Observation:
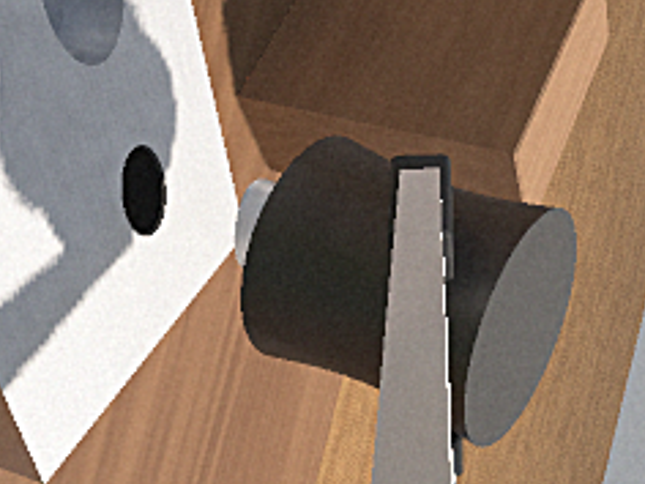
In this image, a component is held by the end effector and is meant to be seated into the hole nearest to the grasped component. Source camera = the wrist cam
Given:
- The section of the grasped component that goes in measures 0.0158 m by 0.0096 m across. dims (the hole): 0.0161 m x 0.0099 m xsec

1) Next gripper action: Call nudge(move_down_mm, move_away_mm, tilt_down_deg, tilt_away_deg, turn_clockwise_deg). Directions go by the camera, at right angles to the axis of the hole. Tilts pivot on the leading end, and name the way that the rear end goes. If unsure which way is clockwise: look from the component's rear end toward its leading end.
nudge(-1.0, 2.7, -6, 3, -16)
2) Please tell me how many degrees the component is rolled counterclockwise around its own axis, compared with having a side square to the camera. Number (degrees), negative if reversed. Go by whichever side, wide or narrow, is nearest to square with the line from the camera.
34
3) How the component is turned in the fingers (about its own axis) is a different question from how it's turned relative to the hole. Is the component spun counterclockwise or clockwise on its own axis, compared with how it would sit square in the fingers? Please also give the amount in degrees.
16° clockwise
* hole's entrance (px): [144, 191]
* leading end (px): [253, 225]
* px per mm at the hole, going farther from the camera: 3.6
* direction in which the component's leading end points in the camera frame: [-0.86, -0.29, 0.41]
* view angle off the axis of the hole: 57°
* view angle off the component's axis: 59°
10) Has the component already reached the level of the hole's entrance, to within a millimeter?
no
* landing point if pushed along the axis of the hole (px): [133, 195]
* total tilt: 7°
